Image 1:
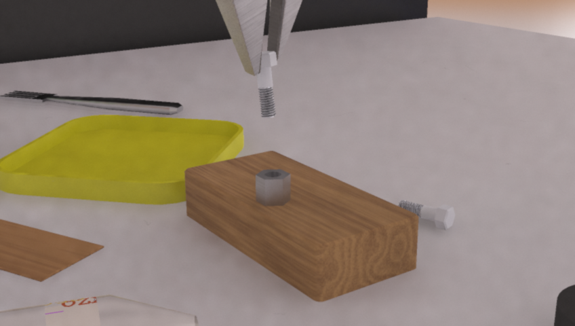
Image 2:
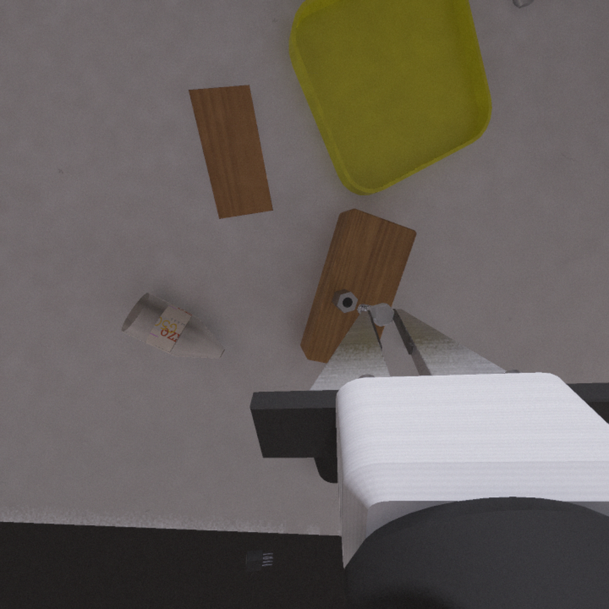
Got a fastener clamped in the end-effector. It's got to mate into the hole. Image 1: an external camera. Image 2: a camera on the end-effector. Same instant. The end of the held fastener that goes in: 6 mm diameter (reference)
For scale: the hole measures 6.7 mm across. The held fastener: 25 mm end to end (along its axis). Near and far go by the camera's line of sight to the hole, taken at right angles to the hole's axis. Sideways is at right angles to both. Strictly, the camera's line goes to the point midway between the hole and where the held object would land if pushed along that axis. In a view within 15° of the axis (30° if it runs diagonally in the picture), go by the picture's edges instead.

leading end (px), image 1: (268, 116)
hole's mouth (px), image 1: (273, 174)
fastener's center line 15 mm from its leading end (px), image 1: (264, 78)
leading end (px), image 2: (362, 309)
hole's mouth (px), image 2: (347, 302)
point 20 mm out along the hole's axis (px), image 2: (360, 309)
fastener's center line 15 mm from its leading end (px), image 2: (374, 312)
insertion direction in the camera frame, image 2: [-0.21, -0.21, 0.95]
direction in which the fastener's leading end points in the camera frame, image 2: [-0.20, -0.09, 0.97]
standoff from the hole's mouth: 23.8 mm
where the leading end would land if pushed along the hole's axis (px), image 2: (346, 300)
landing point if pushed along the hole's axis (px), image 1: (269, 174)
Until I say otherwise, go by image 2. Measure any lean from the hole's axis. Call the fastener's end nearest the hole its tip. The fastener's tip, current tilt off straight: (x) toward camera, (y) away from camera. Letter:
y
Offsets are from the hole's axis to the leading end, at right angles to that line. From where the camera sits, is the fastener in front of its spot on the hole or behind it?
in front
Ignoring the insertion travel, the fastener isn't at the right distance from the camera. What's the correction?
Move it farther from the camera.
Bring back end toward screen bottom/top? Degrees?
Toward screen bottom, 6°
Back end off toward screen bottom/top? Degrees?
Toward screen top, 6°
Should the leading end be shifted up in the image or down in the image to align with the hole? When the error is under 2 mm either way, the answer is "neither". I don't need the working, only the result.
neither
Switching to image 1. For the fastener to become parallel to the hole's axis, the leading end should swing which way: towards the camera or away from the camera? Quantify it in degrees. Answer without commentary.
5° away
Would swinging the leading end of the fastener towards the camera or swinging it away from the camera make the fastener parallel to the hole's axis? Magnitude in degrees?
5° away
